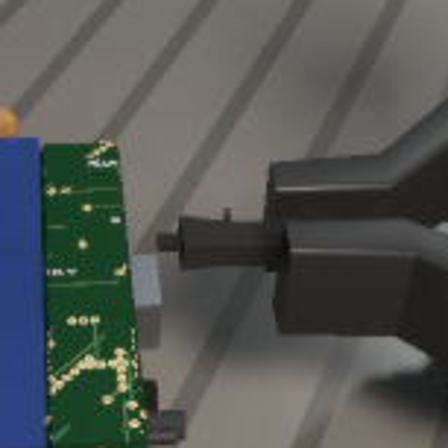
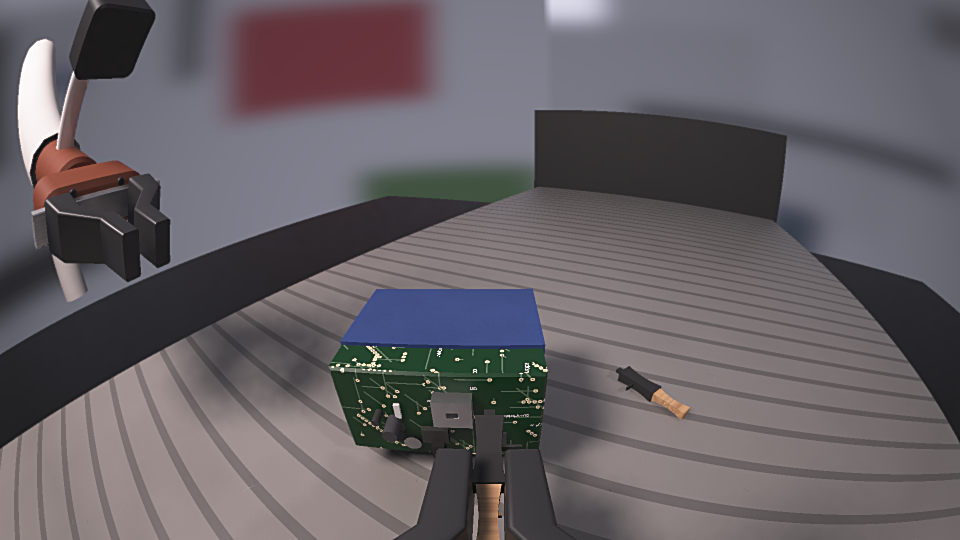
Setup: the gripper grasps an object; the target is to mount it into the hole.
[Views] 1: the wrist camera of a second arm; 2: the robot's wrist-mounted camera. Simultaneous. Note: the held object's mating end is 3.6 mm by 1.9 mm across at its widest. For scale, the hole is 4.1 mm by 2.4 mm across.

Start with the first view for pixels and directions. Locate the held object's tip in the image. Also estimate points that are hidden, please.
(157, 242)
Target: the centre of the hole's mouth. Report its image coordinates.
(157, 301)
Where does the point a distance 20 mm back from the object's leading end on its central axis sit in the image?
(256, 243)
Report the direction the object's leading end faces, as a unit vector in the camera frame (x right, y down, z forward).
[-0.99, -0.01, -0.14]
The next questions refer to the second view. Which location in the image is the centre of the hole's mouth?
(451, 416)
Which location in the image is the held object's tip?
(489, 411)
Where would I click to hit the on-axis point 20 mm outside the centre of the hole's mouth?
(445, 462)
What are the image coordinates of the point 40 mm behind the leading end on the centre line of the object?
(488, 522)
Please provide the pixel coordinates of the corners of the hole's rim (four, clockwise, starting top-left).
(445, 413), (457, 413), (458, 418), (446, 418)
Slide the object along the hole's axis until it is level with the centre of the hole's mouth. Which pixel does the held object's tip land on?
(489, 409)
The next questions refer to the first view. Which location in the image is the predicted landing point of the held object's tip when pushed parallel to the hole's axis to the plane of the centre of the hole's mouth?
(152, 242)
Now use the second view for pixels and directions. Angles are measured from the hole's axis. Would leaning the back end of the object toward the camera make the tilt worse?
No
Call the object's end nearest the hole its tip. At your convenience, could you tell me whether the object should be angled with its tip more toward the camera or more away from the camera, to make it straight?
Away
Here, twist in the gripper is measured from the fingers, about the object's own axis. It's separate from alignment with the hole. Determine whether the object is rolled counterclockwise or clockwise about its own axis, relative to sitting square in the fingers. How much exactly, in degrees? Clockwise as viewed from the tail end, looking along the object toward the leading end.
Hard to tell from this view: somewhere between 15.0 deg clockwise and 18.0 deg counterclockwise. I'd look again from closer, or from another side.
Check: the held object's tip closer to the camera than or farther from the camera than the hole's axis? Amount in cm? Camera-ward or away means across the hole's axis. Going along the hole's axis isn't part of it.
Closer, 0.50 cm
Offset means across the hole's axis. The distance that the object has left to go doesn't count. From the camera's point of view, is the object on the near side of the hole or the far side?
The near side.
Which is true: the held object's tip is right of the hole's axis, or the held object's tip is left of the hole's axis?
Right
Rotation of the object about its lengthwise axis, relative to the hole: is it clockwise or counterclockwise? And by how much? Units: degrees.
Unclear from this view: somewhere between 9.0 deg clockwise and 23.0 deg counterclockwise. A closer look or another angle would help.
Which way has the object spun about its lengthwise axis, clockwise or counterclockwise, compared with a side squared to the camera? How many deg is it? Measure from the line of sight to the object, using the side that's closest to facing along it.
Can't tell exactly from this view: probably between 27.0 deg clockwise and 6.0 deg counterclockwise. I'd look again from closer, or from another side.
